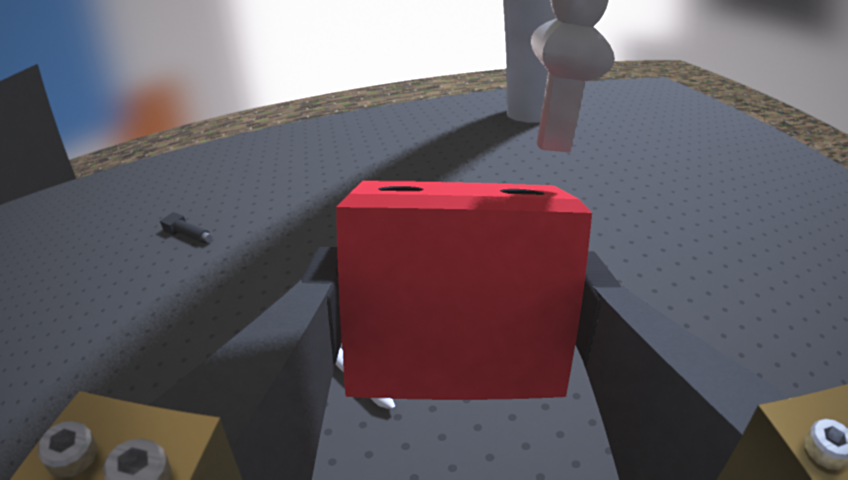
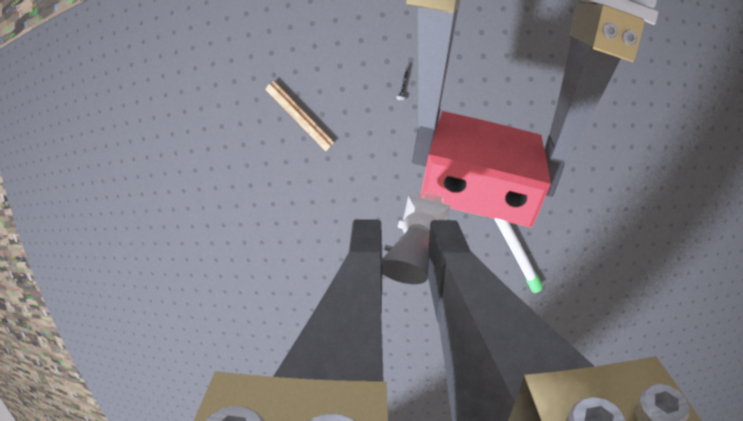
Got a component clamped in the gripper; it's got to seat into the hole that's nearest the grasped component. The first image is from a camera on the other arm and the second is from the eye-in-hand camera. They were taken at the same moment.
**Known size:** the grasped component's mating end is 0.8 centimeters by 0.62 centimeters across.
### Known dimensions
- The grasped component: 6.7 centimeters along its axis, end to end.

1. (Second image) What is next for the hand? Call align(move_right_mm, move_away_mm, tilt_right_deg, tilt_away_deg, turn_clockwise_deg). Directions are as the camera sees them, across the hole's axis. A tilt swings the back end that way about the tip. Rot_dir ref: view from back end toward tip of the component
align(7.3, -2.6, 2, 22, 0)
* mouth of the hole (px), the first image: (522, 192)
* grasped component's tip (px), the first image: (553, 147)
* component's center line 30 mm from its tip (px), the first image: (577, 11)
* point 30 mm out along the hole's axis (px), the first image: (527, 51)
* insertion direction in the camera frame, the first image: [-0.02, 0.97, 0.25]
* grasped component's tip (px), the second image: (433, 199)
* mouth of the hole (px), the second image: (455, 183)
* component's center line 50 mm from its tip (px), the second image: (413, 245)
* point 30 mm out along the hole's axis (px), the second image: (446, 232)
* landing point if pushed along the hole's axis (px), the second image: (436, 185)
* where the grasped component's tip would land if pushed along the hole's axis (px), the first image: (551, 191)
